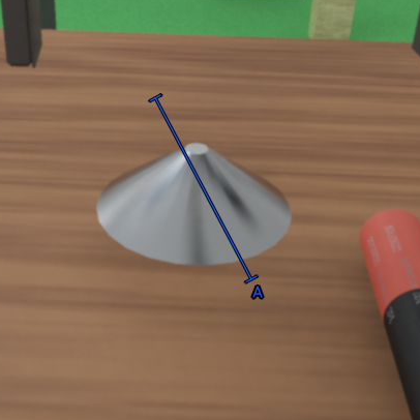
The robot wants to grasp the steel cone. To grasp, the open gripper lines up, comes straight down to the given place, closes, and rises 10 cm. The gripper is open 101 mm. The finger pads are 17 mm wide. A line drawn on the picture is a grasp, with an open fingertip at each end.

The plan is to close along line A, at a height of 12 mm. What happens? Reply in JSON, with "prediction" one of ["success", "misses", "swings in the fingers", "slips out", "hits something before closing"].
{"prediction": "slips out"}
